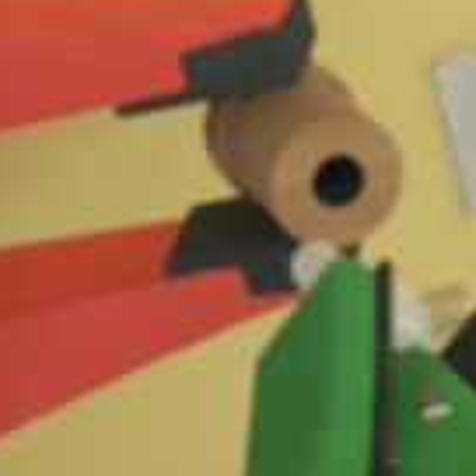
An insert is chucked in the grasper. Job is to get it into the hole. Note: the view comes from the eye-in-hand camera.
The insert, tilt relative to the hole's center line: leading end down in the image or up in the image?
down
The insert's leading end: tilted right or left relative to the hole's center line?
right
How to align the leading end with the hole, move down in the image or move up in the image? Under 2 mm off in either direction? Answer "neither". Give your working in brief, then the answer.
Leading end at x=316, y=264, hole at x=338, y=181
Gap along the axis ≈ 2.9 mm
Pushed straight in, it lands at x=307, y=255
Its miss has a component of 69.4 px down in the image
Scale that way ≈ 8.75 px/mm
Offset = 69.4 / 8.75 = 7.9 mm
=> up
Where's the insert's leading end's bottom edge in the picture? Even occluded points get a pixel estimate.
x=317, y=288
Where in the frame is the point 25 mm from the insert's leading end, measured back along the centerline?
x=371, y=340
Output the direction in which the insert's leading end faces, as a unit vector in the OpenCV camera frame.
[-0.25, -0.16, 0.96]
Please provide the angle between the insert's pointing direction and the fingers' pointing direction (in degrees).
29
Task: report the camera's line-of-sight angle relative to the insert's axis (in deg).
20
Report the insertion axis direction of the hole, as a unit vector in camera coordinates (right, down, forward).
[-0.37, -0.25, 0.90]
